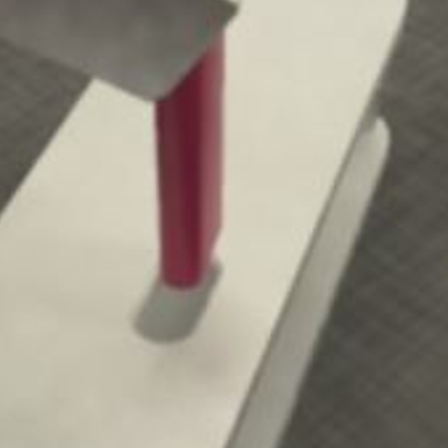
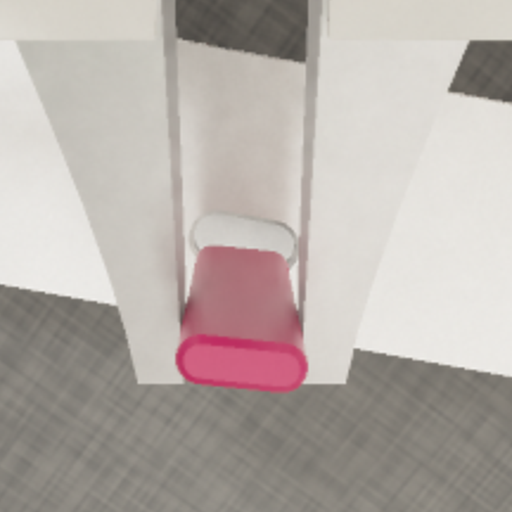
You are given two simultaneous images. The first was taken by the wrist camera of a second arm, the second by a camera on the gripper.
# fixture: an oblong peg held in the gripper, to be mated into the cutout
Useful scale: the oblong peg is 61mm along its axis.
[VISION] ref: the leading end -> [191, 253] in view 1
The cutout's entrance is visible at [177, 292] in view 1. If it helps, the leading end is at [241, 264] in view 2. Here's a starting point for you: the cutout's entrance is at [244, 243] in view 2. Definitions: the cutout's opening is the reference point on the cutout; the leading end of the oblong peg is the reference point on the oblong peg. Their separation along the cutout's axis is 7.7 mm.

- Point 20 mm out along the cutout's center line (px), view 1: [174, 172]
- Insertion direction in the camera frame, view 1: [0.04, 0.76, 0.65]
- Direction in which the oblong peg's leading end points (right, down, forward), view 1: [0.04, 0.76, 0.65]
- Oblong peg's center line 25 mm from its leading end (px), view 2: [241, 297]
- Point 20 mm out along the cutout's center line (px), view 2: [244, 265]
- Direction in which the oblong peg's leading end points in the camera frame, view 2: [0.00, -0.32, 0.95]
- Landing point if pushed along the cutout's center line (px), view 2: [241, 256]
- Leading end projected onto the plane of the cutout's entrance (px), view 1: [192, 296]

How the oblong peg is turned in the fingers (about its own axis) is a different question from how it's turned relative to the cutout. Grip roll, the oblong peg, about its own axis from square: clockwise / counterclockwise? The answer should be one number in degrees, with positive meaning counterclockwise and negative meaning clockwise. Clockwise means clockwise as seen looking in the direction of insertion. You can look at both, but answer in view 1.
-6.0

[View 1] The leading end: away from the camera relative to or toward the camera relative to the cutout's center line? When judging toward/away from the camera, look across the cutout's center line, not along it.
Toward

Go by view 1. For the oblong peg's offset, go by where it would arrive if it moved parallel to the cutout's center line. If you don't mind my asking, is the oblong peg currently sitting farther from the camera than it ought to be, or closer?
closer

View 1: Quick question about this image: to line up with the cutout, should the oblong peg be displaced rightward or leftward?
It should be displaced leftward.

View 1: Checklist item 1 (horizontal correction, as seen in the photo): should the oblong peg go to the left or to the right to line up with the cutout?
Left
